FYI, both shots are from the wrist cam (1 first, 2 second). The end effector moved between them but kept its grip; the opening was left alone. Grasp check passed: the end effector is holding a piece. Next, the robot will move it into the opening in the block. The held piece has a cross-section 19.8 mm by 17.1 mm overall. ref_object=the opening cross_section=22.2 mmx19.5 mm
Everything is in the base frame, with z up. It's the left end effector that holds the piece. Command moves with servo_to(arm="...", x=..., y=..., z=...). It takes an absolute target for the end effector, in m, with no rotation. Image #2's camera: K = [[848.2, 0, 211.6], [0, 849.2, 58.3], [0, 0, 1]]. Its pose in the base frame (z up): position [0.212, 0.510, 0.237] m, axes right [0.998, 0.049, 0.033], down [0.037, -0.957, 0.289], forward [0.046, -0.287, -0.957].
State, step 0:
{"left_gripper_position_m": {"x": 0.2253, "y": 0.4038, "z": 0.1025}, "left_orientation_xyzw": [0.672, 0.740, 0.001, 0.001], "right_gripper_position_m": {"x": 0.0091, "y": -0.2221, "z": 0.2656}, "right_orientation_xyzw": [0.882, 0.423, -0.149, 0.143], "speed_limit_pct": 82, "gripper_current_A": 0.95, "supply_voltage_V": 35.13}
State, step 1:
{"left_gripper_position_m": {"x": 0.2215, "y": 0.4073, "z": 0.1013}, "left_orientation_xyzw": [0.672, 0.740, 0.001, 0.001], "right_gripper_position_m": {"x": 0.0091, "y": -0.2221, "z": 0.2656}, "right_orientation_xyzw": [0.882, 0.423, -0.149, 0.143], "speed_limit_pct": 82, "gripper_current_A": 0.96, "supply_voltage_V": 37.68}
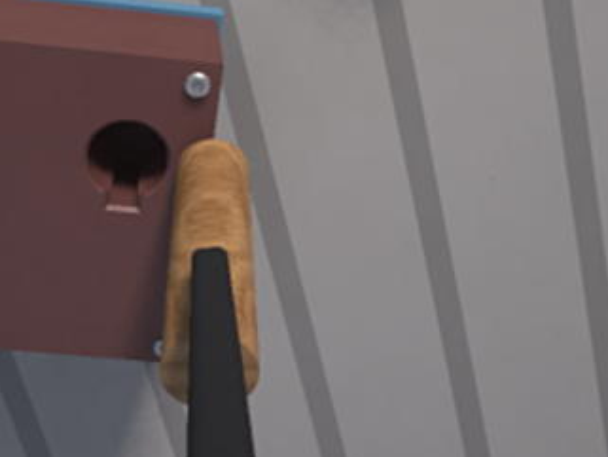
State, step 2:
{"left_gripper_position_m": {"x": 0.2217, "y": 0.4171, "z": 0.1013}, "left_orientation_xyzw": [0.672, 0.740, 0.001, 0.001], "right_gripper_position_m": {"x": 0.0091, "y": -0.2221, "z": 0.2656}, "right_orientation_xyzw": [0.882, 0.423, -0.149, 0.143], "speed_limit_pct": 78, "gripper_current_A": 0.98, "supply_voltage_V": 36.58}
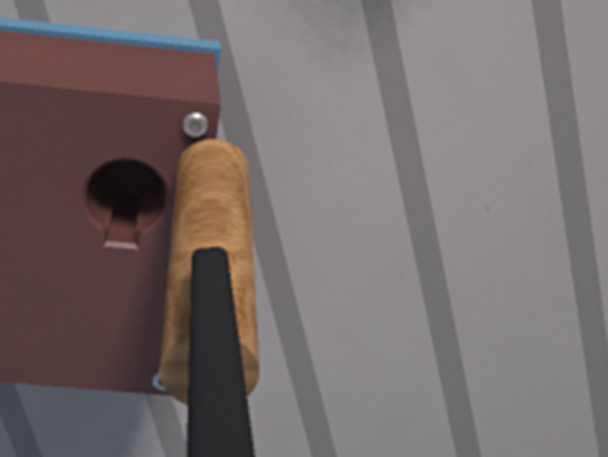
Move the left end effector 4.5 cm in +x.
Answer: servo_to(arm="left", x=0.2667, y=0.4171, z=0.1013)

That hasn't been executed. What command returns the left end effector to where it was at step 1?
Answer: servo_to(arm="left", x=0.2215, y=0.4073, z=0.1013)

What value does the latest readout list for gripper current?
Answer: 0.98 A
